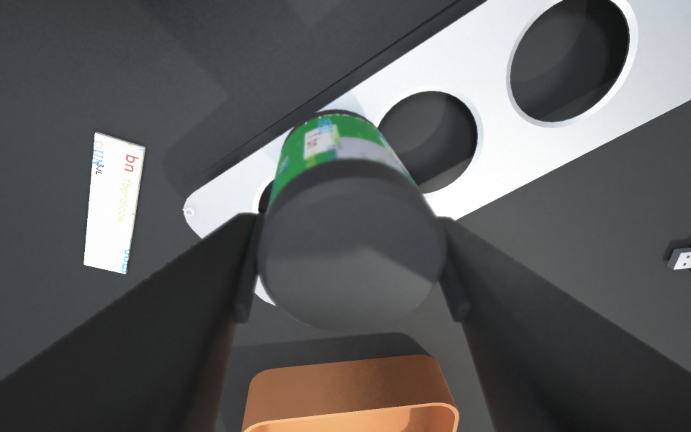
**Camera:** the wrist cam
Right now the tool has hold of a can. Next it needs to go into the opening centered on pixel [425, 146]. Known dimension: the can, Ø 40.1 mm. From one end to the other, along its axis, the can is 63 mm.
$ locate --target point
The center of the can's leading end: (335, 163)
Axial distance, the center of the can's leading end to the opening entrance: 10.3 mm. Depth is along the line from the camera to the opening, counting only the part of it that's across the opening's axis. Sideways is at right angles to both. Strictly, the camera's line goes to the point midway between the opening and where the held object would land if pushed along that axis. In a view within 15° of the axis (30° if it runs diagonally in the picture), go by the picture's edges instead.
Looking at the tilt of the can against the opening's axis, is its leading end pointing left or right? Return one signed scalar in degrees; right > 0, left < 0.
-3
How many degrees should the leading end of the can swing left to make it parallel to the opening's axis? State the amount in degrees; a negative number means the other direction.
-3
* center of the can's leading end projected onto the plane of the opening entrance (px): (334, 154)
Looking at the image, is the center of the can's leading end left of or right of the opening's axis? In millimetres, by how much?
34.1 mm left
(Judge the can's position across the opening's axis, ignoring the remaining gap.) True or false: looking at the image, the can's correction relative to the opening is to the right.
True
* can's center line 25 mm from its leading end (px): (340, 192)
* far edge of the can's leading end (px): (354, 202)
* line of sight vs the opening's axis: 23 degrees
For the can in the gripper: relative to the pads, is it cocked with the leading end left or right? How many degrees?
2 degrees left
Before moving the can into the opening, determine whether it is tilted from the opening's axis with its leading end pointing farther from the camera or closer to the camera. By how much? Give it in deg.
2 degrees closer
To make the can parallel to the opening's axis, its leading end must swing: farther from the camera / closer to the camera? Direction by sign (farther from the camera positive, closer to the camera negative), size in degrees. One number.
2
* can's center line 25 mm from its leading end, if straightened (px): (335, 191)
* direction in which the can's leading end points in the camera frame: [-0.09, -0.49, 0.87]
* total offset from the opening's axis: 36.3 mm
